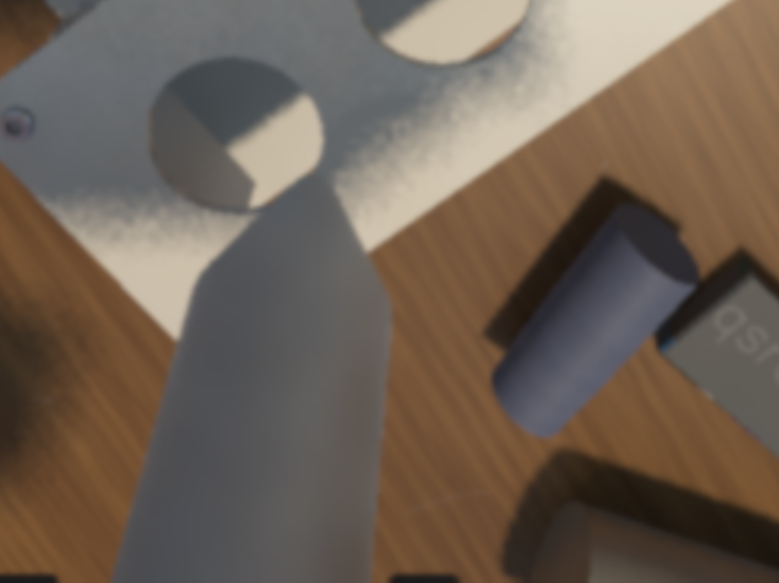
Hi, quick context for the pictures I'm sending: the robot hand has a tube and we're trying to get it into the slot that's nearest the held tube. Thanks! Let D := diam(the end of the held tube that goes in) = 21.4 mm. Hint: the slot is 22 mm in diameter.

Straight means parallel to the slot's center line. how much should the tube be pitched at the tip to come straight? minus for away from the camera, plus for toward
-7.6°
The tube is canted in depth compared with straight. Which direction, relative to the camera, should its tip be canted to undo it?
Away from the camera
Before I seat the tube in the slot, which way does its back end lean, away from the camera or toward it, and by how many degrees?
Away from the camera, by 7.6 degrees.
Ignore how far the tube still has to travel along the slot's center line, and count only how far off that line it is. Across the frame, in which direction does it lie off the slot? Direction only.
right
